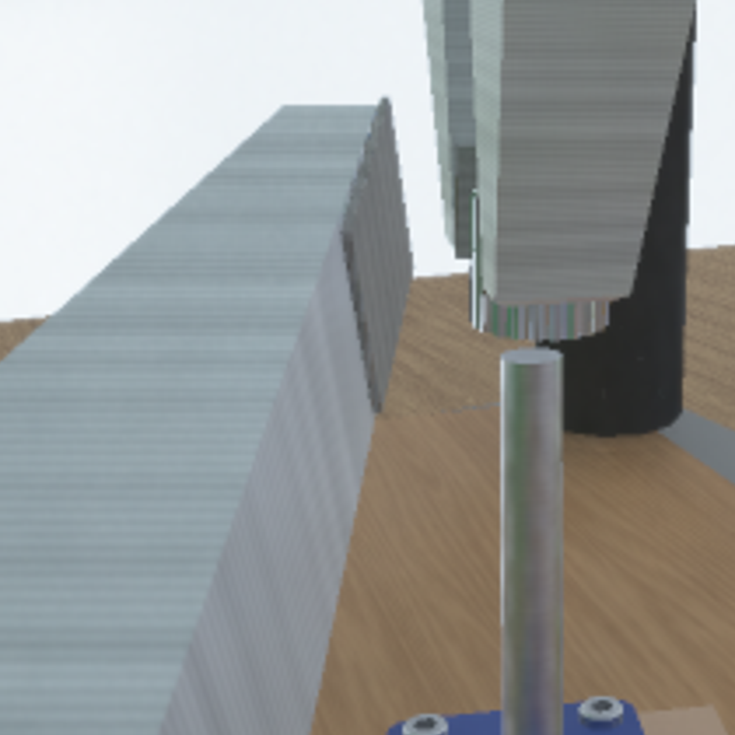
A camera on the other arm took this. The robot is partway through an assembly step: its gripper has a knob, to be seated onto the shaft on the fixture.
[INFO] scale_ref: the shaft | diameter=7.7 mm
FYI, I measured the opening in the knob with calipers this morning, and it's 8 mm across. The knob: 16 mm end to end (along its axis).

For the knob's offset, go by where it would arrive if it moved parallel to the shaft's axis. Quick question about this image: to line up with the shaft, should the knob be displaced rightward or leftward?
It should be displaced leftward.
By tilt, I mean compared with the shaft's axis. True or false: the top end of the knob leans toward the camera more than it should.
True
